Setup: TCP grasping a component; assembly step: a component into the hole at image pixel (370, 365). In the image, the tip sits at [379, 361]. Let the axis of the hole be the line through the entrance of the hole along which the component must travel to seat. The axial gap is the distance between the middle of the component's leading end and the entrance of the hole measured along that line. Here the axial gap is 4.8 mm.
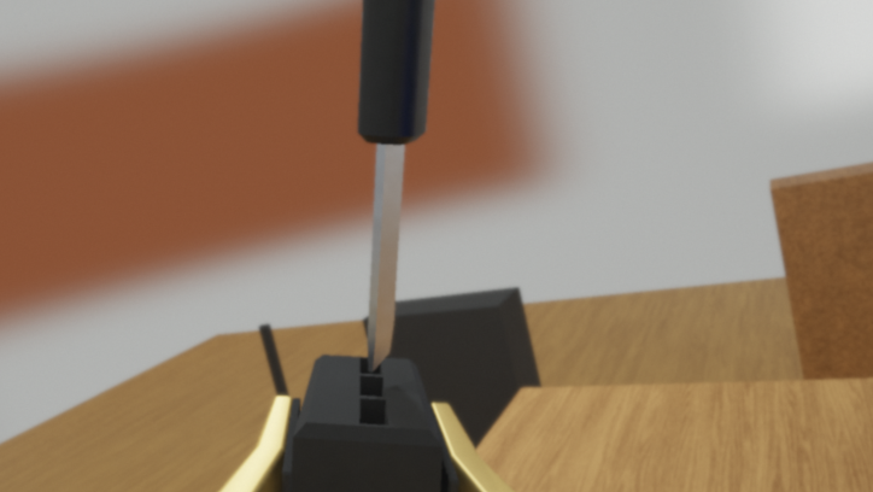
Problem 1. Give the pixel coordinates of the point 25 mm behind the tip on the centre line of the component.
[384, 267]

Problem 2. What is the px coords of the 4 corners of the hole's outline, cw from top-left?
[360, 357], [380, 358], [382, 374], [360, 373]

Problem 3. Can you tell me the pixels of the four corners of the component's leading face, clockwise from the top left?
[385, 351], [389, 352], [372, 372], [368, 371]

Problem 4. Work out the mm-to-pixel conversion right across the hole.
3.7

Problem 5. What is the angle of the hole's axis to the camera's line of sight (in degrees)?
76

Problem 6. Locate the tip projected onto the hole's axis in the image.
[371, 348]

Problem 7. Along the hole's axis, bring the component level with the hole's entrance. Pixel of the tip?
[378, 380]

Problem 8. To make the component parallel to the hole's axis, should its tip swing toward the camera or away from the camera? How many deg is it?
12° toward

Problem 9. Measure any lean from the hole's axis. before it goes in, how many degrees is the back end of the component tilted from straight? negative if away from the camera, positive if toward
+12°

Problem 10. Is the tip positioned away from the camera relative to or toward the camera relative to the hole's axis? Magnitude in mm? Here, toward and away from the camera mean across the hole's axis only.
14.2 mm toward

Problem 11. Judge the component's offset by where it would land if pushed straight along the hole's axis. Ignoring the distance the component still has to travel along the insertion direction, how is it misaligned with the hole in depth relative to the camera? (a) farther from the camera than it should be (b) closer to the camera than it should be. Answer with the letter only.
b

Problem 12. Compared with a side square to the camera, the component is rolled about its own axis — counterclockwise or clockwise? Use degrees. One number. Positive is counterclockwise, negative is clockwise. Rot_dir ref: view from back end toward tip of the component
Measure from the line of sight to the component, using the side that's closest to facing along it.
-18

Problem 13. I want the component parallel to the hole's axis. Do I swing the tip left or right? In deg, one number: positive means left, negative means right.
0

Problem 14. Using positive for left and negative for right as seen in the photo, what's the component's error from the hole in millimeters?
-2.1 mm

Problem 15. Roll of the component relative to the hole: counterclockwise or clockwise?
Clockwise

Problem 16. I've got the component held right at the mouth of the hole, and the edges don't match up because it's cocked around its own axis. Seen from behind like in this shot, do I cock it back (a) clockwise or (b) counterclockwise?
b

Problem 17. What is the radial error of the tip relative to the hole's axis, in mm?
14.4
